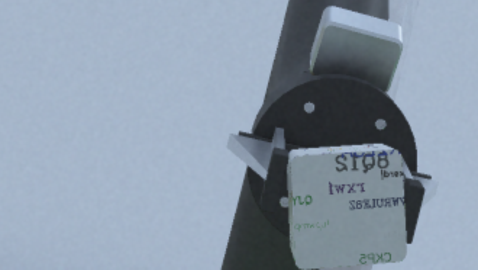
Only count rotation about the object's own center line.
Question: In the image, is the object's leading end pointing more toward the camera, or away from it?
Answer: Toward
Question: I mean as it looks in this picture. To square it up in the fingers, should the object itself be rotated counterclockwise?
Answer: No
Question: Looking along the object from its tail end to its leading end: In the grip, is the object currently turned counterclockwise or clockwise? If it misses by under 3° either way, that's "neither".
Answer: Clockwise
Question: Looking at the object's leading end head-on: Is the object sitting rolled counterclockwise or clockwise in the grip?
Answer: Counterclockwise
